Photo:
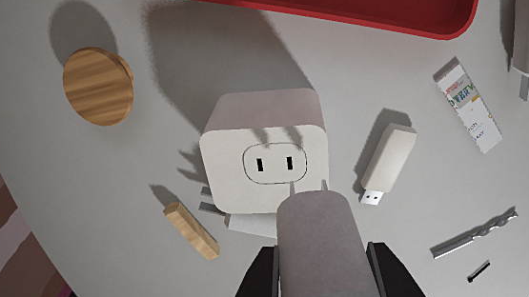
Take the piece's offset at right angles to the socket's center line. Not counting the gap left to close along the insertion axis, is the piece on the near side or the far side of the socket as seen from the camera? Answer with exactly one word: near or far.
far

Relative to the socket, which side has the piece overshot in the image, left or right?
Right

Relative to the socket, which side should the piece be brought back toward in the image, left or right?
Left

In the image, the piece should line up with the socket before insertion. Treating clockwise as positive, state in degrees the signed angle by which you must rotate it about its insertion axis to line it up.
-5°

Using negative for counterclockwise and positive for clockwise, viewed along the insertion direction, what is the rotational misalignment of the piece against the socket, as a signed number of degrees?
+5°

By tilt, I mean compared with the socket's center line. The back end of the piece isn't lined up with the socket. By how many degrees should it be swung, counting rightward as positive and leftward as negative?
-4°

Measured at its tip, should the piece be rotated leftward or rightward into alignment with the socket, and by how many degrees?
Rightward, 4°

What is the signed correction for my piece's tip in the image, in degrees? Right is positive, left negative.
4°
